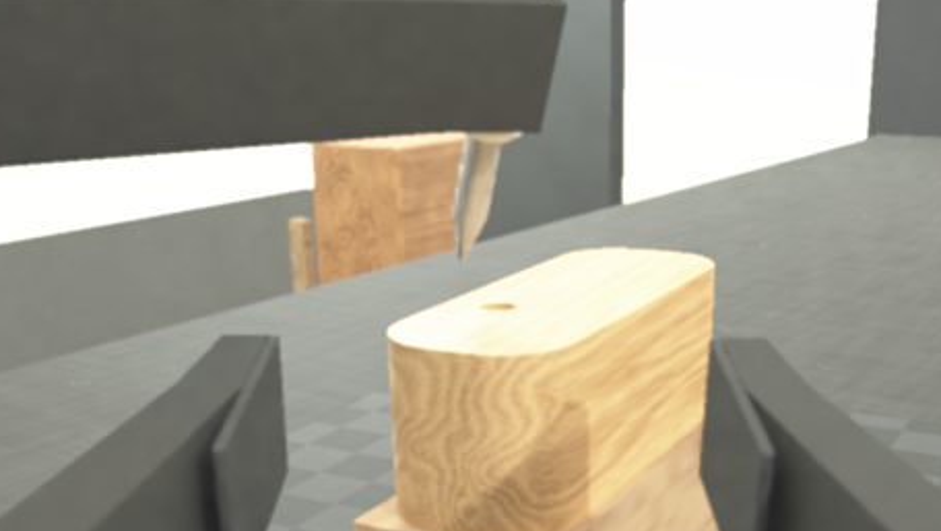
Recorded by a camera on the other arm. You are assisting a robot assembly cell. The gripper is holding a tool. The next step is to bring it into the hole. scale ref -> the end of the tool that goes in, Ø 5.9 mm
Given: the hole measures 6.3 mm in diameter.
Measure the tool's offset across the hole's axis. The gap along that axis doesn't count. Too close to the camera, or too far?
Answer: Too far.
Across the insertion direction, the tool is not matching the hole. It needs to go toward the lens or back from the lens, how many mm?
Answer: Toward the lens, 5.0 mm.
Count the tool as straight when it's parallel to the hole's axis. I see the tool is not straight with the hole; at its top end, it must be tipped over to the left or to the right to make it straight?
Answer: It must be tipped to the left.
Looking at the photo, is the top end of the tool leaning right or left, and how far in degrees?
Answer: Right, 11°
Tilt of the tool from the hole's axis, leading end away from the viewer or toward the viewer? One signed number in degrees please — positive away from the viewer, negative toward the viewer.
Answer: +18
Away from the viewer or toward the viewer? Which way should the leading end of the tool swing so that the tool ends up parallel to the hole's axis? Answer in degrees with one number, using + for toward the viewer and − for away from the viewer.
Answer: +18
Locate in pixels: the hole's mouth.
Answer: [497, 306]
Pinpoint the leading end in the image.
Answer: [461, 259]
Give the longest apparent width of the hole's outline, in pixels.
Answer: 37 px
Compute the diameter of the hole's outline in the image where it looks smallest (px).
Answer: 9 px
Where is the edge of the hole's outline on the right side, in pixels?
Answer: [516, 306]
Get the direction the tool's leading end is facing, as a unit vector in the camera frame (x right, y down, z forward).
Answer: [-0.18, 0.79, 0.58]
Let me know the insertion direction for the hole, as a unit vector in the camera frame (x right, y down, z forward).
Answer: [0.02, 0.95, 0.32]
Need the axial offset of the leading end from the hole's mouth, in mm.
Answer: 7.2 mm
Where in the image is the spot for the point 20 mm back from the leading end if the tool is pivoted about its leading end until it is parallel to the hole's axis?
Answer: [457, 140]
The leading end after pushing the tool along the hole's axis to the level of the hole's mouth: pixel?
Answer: [462, 300]
